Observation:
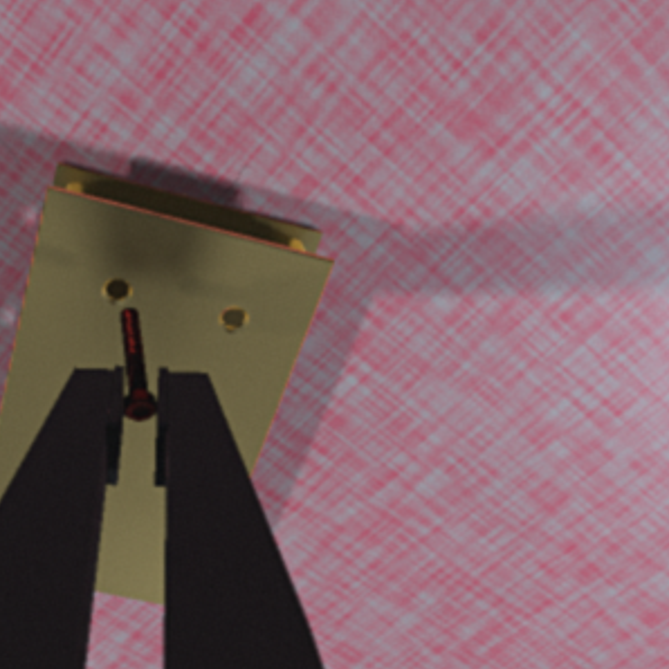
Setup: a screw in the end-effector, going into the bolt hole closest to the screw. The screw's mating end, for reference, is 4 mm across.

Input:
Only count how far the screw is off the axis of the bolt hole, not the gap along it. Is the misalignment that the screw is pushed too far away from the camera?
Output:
No

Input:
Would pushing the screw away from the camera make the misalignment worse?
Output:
No
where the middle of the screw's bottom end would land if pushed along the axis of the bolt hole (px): (131, 289)

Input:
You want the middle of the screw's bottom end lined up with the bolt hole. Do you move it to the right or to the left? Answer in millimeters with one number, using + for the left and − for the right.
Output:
3.1

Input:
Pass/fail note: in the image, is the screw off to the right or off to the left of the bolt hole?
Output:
Off to the right

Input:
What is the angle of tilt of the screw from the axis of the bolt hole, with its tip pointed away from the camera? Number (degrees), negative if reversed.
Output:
-14
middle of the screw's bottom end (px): (129, 313)
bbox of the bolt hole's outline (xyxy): [105, 281, 129, 302]
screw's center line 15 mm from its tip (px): (135, 365)
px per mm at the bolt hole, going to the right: 4.6

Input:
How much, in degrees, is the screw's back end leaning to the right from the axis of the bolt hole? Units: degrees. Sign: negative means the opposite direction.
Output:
9
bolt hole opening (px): (117, 291)
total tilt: 17 deg
